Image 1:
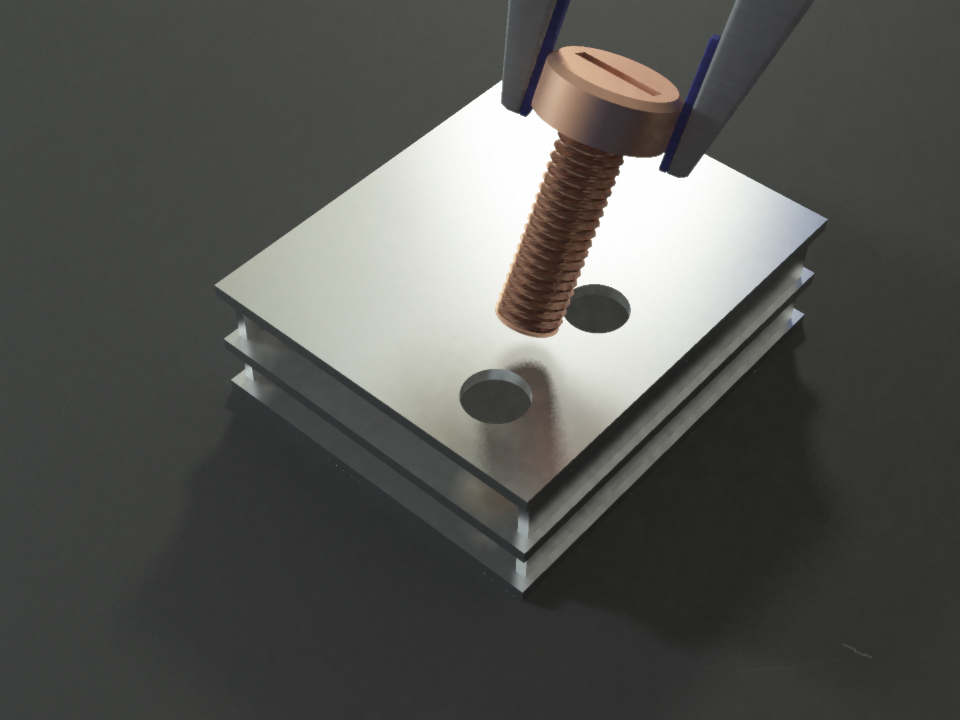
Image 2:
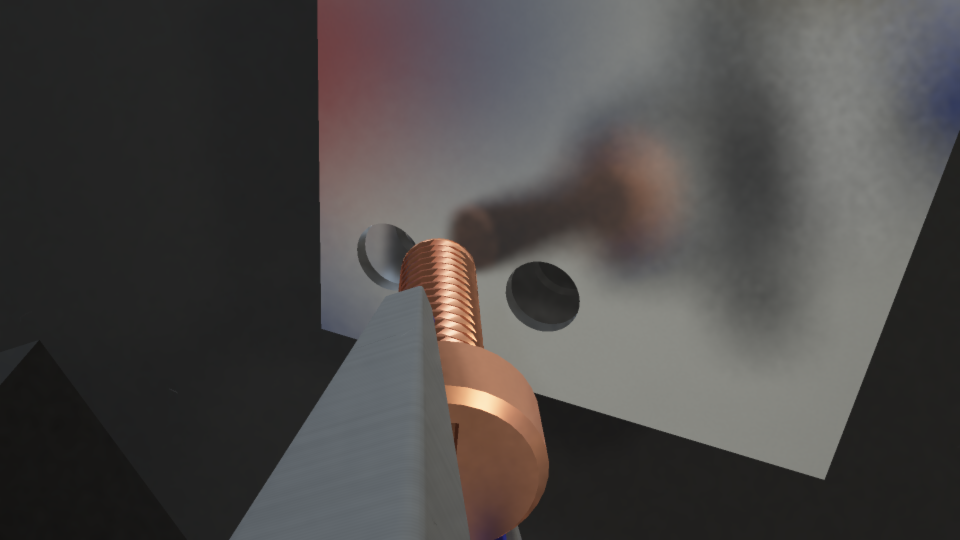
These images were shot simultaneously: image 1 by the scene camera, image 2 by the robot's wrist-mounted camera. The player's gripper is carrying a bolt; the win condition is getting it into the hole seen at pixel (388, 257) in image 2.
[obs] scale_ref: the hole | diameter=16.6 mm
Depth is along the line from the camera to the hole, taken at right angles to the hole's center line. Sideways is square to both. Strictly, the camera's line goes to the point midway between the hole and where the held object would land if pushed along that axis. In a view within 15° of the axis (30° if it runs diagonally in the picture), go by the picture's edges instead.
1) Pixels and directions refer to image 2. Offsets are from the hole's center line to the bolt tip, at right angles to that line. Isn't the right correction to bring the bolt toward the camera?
No

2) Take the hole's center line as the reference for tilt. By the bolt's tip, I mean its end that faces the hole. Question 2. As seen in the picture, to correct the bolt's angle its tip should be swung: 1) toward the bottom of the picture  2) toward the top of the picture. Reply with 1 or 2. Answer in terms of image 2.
1

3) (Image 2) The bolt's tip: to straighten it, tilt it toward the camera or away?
Toward, by 16°.

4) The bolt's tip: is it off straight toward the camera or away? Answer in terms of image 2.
Away, by 16°.

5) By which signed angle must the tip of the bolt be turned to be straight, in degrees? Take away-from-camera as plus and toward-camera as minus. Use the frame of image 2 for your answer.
-16°
